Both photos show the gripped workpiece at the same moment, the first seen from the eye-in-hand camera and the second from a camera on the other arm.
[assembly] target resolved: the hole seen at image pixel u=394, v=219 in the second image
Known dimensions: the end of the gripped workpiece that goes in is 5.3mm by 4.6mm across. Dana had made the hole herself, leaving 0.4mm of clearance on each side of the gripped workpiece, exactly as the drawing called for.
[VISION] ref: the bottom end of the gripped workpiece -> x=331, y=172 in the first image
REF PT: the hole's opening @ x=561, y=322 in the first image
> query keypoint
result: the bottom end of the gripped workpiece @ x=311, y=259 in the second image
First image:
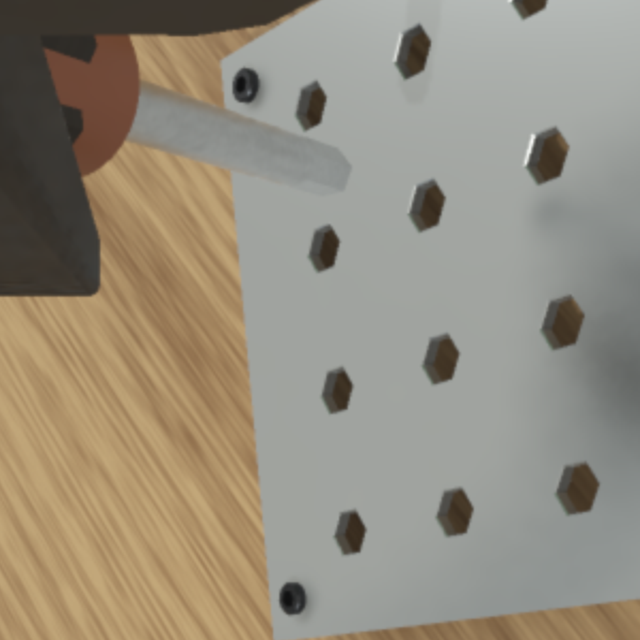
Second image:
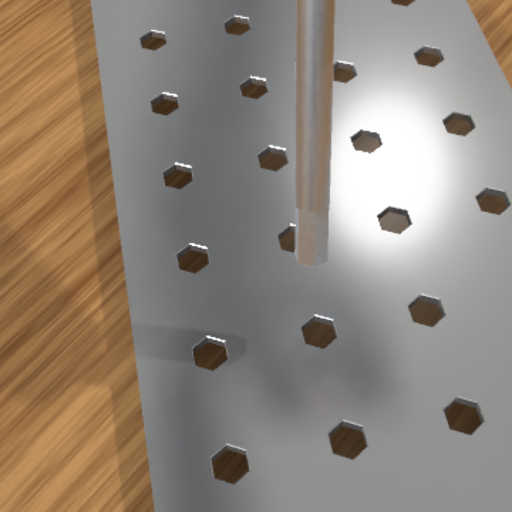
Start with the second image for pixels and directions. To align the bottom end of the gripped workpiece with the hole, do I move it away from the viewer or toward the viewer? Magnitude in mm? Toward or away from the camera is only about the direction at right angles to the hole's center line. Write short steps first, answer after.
The second image: tip at x=311, y=259, hole at x=394, y=219
The first image: tip at x=331, y=172, hole at x=561, y=322
Let g be the gap along the axis, d the offset away from the second image's camera, and s the offset to the right in the second image
s ≈ -13.4 mm
In the second image it looks -7.4 mm out along the axis: 0.58 g + 0.81 d + 0.05 s = -7.4
In the first image it looks 27.4 mm out along the axis: 0.65 g - 0.76 d - 0.02 s = 27.4
Solving: g = 17.4 mm, d = -20.8 mm
Answer: 20.8 mm away
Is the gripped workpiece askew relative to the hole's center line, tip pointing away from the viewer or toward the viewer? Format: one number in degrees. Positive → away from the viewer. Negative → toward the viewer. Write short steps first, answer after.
Tip at x=311, y=259
30 mm back along its center line: x=314, y=79
If it were straight, that would be at x=308, y=133
The difference has a component of 66.3 px away from the viewer
At about 5.5 px/mm, that's 66.3 / 5.5 = 12.1 mm
Its rear end leans asin(12.1 / 30) = 24° that way, so its tip points toward the viewer
Answer: -24
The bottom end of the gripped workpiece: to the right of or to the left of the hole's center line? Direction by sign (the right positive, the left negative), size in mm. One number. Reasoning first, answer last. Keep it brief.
Tip at x=311, y=259, hole at x=394, y=219
Gap along the axis ≈ 17.5 mm
Pushed straight in, it lands at x=312, y=316
Its miss has a component of 78.1 px to the left
Scale that way ≈ 5.81 px/mm
Offset = 78.1 / 5.81 = 13.4 mm
Answer: -13.4
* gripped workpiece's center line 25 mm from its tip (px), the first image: x=220, y=137
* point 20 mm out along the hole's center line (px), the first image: x=432, y=306
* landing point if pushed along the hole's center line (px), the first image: x=443, y=194
